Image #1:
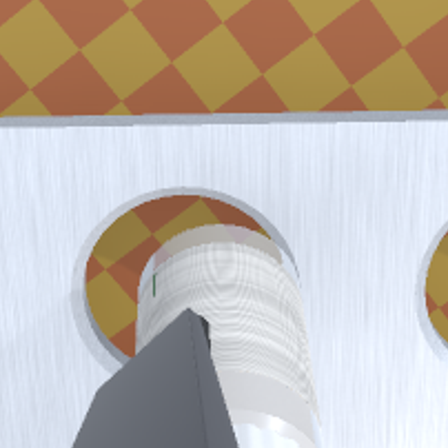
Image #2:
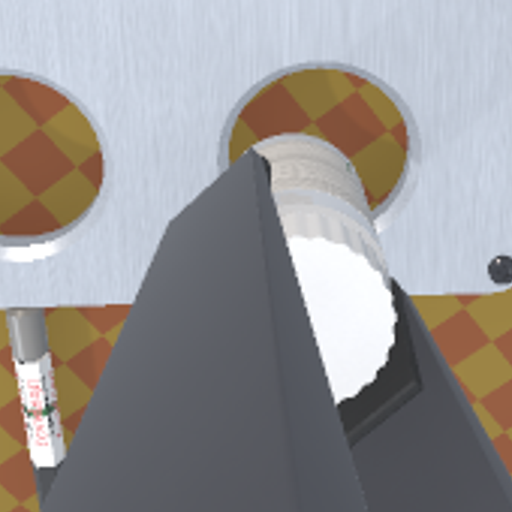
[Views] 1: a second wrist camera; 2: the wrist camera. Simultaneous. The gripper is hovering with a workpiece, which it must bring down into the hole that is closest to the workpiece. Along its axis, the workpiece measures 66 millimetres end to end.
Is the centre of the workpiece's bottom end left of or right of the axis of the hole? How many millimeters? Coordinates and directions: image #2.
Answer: 6 mm left

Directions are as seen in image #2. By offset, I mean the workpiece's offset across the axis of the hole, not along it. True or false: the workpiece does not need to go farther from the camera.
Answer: True

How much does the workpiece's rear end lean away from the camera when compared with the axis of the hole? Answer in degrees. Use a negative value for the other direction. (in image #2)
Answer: -8.9

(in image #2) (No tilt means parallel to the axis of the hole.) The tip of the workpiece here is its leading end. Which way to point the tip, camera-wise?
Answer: Toward the camera.
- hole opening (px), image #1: (186, 297)
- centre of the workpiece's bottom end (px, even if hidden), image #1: (219, 289)
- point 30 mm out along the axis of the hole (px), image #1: (185, 372)
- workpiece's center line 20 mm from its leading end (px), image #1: (222, 357)
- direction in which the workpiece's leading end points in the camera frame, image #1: [-0.06, -0.57, 0.82]
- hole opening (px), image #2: (320, 160)
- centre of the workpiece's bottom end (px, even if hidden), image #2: (292, 200)
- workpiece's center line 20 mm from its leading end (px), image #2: (295, 230)
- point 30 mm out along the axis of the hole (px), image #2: (329, 225)
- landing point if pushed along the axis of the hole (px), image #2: (291, 183)
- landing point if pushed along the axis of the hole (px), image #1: (218, 271)
